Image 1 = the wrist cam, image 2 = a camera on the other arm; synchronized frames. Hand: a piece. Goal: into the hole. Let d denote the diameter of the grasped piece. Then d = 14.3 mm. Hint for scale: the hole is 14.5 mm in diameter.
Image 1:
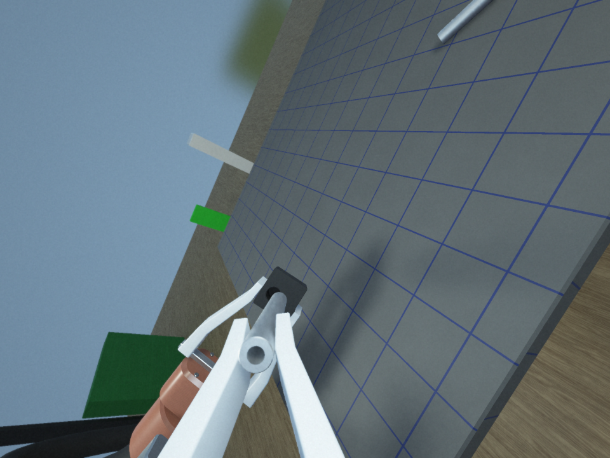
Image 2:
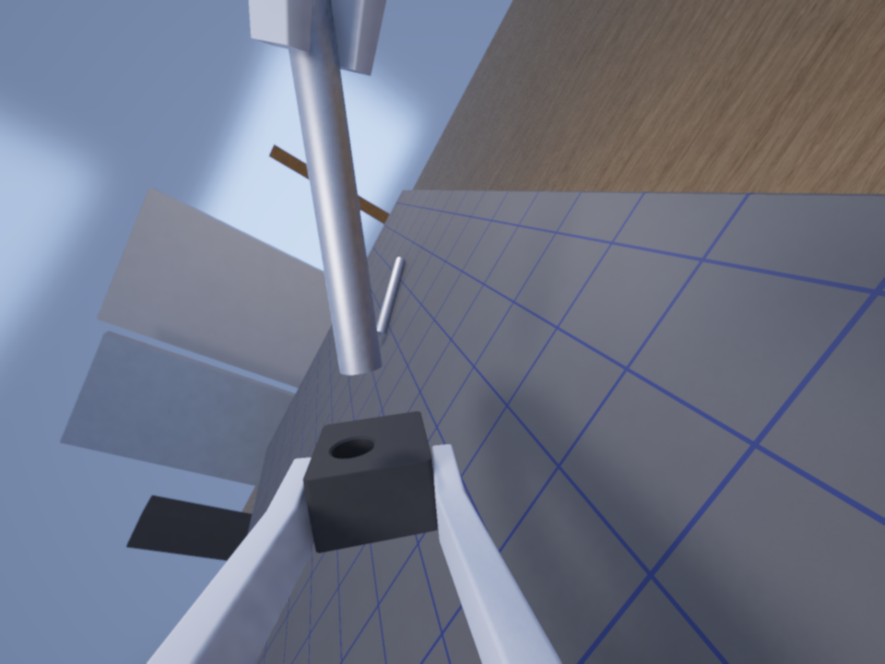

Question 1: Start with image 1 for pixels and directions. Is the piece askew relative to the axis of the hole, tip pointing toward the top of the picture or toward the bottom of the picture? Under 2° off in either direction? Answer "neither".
neither
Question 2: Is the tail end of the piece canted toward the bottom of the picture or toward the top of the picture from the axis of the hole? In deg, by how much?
1° up
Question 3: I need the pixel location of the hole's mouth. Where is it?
[273, 294]
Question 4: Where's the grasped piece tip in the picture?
[278, 300]
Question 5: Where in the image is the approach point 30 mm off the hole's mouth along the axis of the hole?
[270, 300]
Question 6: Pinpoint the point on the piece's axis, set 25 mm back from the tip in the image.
[276, 305]
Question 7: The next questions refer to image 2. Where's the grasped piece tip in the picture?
[361, 368]
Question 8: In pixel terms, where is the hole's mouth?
[352, 446]
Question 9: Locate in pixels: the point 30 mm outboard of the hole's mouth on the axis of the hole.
[340, 362]
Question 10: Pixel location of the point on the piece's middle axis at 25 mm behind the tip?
[350, 295]
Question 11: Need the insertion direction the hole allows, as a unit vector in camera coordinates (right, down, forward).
[0.10, 0.98, 0.18]
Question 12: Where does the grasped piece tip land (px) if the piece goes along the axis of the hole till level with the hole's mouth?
[371, 439]
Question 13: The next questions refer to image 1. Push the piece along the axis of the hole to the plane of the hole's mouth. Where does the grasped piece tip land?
[280, 295]
